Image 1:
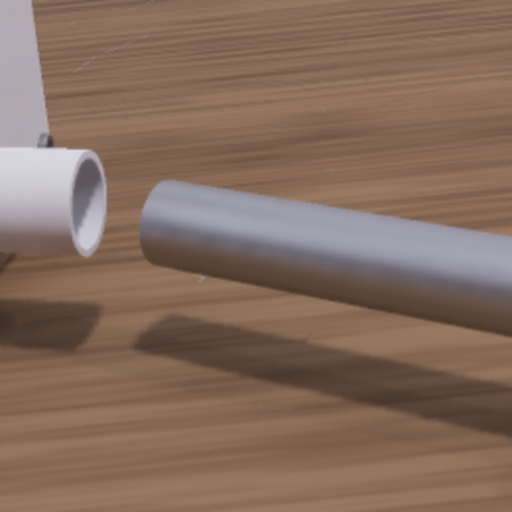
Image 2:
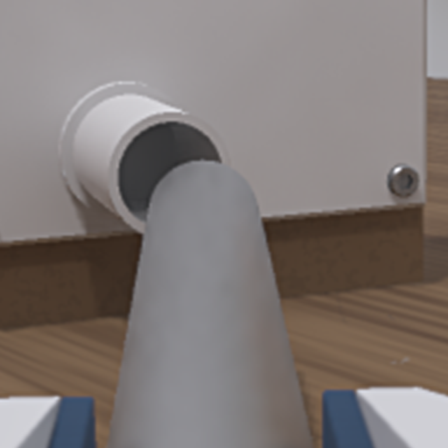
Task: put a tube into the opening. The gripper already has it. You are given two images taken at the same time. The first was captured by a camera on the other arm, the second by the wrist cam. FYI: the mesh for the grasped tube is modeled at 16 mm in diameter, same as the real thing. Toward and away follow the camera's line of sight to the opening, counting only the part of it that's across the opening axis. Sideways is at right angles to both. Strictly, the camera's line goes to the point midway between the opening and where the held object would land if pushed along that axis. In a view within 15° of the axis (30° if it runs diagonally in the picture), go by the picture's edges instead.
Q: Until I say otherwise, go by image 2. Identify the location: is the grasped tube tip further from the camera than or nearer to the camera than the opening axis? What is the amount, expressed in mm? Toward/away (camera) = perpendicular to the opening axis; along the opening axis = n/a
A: further, 3.0 mm
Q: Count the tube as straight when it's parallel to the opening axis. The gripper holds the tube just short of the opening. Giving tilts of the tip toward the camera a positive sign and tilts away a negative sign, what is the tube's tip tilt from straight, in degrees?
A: -13°
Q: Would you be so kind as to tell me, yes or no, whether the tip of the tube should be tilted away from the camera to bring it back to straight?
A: No
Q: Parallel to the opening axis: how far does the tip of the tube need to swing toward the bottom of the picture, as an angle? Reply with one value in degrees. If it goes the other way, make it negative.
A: 9
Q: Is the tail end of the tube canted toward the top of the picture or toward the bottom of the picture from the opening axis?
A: down
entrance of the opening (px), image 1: (88, 203)
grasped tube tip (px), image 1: (163, 223)
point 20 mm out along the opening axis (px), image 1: (190, 207)
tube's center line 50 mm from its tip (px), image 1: (410, 268)
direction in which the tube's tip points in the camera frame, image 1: [-0.84, -0.24, 0.49]
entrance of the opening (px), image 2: (170, 176)
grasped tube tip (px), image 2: (203, 215)
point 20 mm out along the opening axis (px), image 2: (206, 196)
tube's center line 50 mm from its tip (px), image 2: (205, 303)
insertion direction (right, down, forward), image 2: [-0.28, -0.24, 0.93]
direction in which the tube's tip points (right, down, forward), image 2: [-0.01, -0.26, 0.96]
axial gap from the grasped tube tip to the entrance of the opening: 14.1 mm
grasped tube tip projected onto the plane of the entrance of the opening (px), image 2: (178, 199)
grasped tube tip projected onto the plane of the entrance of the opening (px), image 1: (92, 219)
